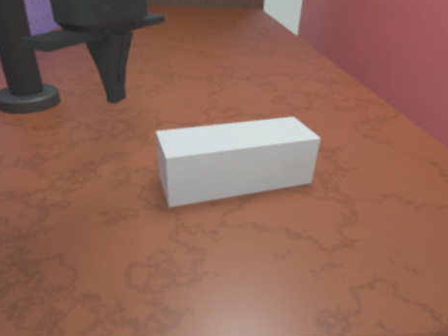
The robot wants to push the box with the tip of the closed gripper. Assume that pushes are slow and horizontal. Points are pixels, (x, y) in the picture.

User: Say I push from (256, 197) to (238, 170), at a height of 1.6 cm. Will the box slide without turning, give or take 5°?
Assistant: Yes

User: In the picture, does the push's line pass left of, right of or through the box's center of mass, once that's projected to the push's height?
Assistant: Through it

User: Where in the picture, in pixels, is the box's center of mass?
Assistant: (236, 158)
